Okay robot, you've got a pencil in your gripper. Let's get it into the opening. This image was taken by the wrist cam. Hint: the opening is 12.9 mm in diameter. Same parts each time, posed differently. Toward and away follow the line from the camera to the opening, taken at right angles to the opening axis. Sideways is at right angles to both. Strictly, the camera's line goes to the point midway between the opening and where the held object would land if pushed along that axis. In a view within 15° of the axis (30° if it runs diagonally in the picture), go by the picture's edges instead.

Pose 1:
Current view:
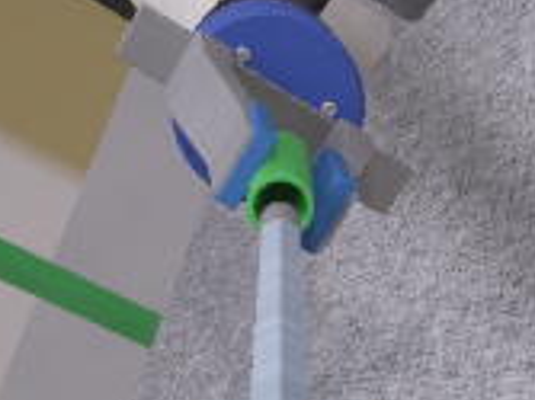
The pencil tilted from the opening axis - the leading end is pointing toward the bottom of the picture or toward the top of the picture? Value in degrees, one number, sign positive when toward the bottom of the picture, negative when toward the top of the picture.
0
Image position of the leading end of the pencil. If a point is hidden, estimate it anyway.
(280, 221)
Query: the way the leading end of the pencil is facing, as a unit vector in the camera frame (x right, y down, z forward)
[-0.01, -0.39, 0.92]

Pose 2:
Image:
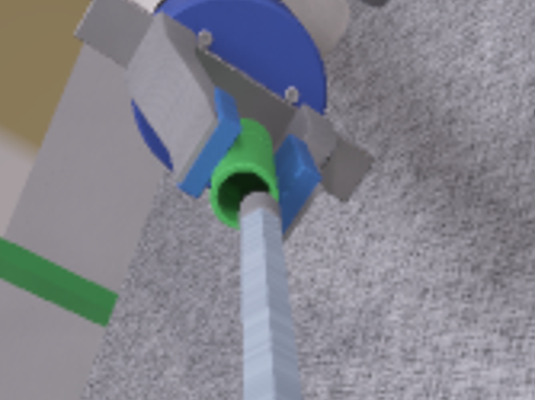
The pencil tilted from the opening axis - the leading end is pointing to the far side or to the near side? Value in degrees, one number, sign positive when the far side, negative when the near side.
0
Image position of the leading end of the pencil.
(259, 210)
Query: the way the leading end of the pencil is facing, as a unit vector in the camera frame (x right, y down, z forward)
[-0.05, -0.41, 0.91]

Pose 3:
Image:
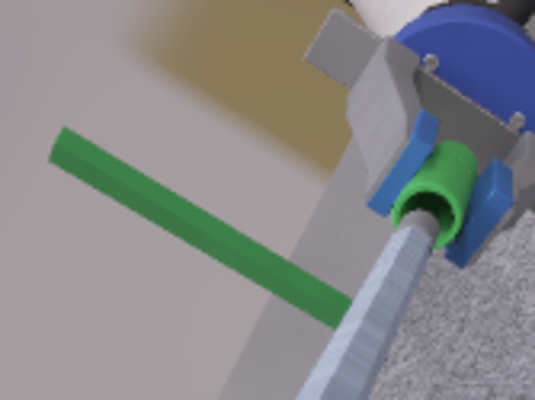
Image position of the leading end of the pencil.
(420, 229)
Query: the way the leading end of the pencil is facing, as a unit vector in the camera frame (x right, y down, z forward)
[0.25, -0.37, 0.89]

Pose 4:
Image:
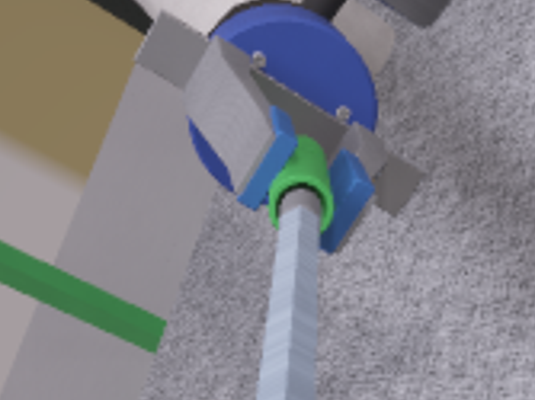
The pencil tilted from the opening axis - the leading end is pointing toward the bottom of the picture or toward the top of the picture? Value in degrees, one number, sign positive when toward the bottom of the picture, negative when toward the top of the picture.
-2
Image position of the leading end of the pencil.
(301, 207)
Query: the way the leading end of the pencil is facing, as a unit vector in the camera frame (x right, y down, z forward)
[0.03, -0.42, 0.91]

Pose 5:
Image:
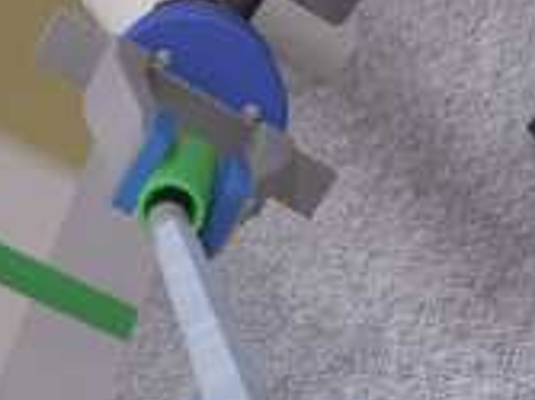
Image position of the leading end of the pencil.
(167, 221)
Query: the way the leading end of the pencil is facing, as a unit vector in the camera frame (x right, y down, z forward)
[-0.22, -0.39, 0.89]

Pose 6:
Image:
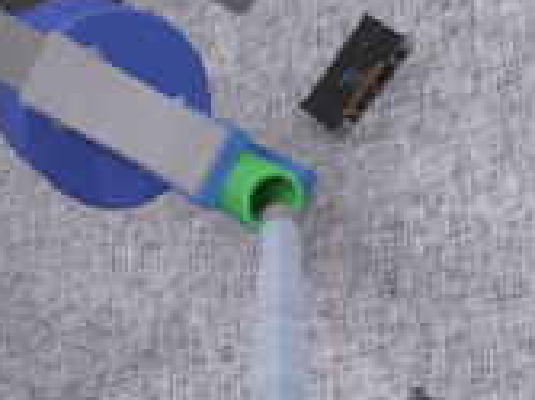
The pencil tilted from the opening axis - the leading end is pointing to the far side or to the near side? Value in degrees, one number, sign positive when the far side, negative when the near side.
22
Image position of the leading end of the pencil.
(280, 221)
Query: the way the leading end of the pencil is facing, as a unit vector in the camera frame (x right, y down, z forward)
[-0.01, -0.39, 0.92]

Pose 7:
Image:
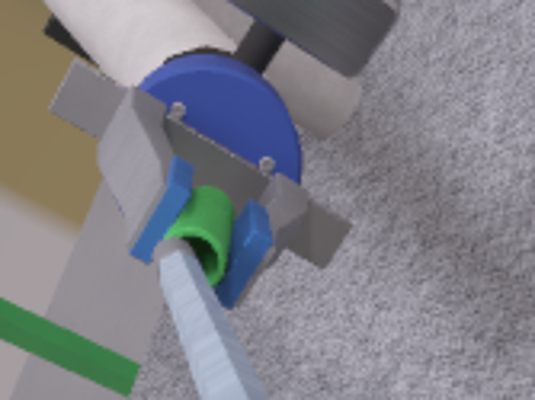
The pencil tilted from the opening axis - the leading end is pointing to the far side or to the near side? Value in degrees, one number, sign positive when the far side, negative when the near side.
5
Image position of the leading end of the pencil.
(172, 255)
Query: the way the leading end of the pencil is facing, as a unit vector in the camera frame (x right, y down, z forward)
[-0.21, -0.32, 0.92]

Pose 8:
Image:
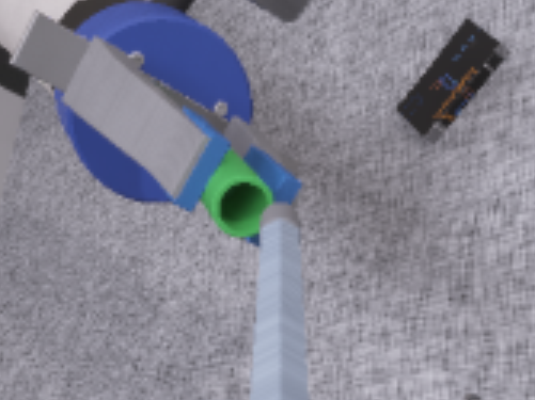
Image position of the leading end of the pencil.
(280, 221)
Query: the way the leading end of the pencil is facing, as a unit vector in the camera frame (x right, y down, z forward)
[-0.01, -0.39, 0.92]
